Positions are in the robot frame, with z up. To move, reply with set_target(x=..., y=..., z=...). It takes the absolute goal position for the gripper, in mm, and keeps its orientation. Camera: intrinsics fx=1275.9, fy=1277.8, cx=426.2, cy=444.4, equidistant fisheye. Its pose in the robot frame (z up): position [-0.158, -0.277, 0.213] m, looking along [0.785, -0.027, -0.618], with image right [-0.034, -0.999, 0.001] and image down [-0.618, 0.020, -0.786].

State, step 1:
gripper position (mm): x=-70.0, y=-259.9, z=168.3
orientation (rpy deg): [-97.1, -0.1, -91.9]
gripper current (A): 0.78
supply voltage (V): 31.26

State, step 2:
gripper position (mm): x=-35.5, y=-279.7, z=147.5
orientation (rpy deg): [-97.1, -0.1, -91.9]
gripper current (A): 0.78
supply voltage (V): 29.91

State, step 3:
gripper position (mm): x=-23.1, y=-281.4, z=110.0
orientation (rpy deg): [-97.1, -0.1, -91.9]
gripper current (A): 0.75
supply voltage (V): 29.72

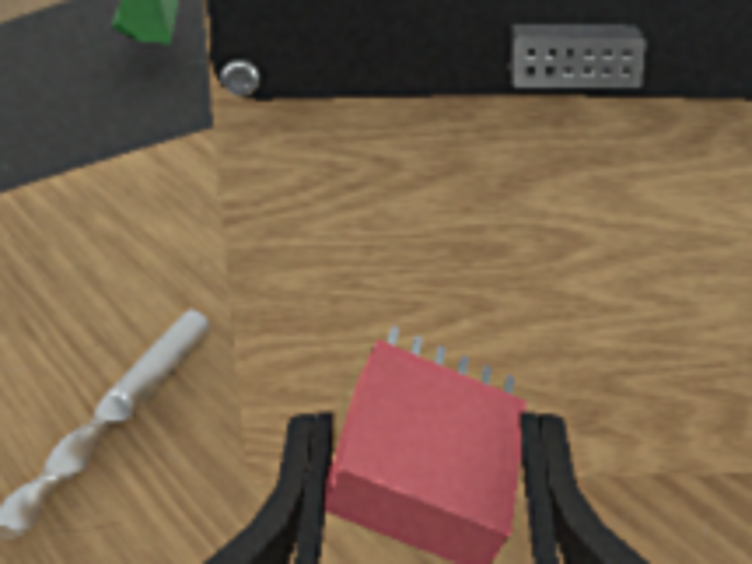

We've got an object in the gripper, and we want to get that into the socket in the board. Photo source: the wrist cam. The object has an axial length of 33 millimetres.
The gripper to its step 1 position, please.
set_target(x=-70.0, y=-259.9, z=168.3)

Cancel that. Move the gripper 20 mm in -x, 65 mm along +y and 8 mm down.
set_target(x=-43.1, y=-216.4, z=102.0)

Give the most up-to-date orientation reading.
[-97.1, -0.1, -91.9]
